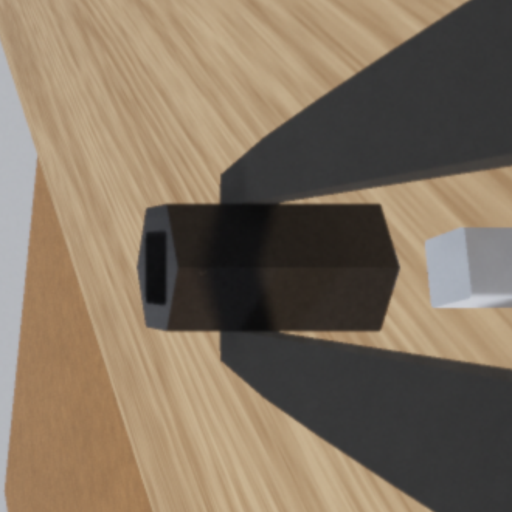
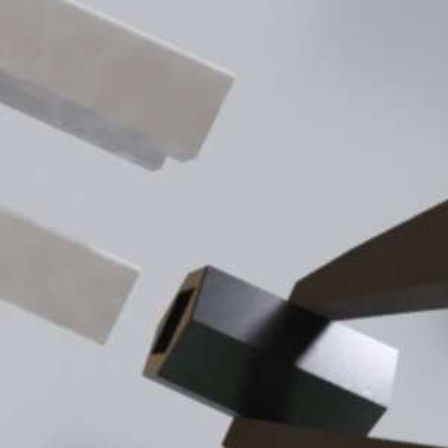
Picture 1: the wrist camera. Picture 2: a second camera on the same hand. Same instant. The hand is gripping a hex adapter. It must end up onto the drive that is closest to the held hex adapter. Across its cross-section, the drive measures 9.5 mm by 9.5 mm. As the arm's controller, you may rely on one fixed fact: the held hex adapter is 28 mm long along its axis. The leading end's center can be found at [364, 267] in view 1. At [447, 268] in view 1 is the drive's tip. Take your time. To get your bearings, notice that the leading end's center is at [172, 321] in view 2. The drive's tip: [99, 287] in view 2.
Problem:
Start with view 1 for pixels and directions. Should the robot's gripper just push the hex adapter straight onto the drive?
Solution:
Not yet. Roll the hex adapter 10° anticlockwise, as seen from its tail end. Then guide it straight on.
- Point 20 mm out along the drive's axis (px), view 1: [298, 268]
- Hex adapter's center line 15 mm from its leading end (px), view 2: [271, 366]
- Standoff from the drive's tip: 11 mm
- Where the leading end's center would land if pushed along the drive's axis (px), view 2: [99, 288]
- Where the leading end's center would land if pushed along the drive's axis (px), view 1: [447, 267]
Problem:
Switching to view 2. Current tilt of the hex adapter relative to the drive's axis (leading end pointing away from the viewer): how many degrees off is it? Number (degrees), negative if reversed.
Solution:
0
